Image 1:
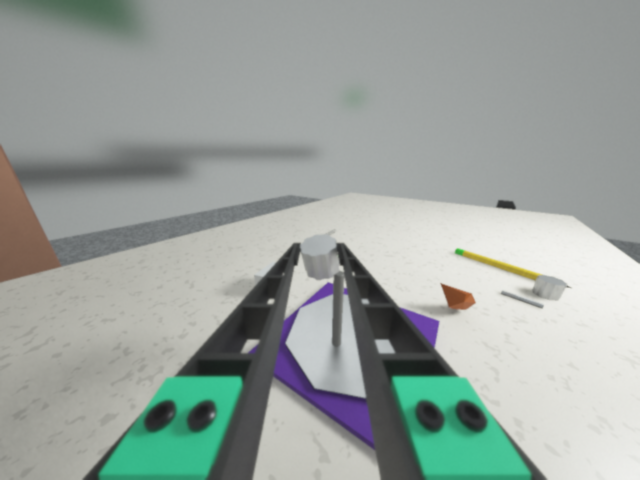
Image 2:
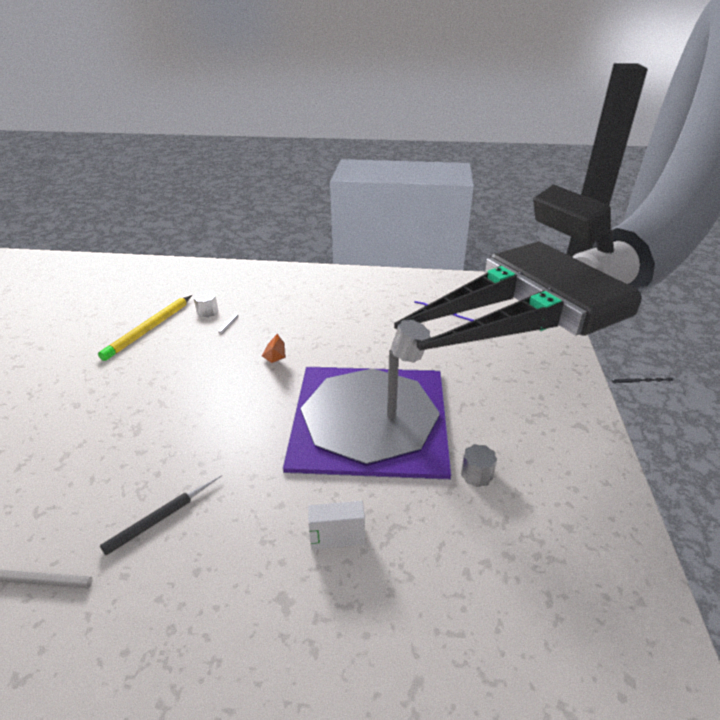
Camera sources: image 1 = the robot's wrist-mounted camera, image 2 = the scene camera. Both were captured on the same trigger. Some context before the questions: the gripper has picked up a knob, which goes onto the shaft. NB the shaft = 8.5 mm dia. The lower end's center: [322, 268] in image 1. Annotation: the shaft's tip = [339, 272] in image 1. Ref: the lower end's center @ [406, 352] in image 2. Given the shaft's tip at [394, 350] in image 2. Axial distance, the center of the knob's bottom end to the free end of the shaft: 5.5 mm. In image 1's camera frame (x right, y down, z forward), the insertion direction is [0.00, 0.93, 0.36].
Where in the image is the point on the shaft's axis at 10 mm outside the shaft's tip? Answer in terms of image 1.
[339, 261]
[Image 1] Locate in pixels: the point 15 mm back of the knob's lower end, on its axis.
[319, 252]
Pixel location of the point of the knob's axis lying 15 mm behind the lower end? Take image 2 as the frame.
[412, 337]
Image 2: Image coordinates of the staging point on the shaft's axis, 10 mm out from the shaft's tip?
[394, 340]
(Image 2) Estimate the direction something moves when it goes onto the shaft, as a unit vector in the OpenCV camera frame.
[0.01, 0.80, 0.60]
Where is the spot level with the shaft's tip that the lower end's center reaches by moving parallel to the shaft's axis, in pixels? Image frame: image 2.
[405, 358]
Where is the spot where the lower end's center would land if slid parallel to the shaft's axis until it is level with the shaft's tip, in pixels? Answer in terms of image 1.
[322, 274]
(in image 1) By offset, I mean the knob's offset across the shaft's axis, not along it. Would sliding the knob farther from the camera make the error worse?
No
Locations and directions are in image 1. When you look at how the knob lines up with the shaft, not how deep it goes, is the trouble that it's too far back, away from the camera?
No
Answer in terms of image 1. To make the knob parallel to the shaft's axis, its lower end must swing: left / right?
left
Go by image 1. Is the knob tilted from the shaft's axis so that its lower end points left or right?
right
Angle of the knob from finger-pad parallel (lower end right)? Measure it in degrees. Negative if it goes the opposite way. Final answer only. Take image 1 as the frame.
8
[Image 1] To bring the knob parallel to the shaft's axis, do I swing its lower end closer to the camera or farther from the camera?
closer
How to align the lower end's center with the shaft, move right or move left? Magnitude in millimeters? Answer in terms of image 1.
12.4 mm right
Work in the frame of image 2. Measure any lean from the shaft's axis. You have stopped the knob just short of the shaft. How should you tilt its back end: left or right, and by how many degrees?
Left, 15°
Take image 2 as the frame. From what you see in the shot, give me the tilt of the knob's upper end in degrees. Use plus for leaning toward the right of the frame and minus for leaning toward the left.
15°
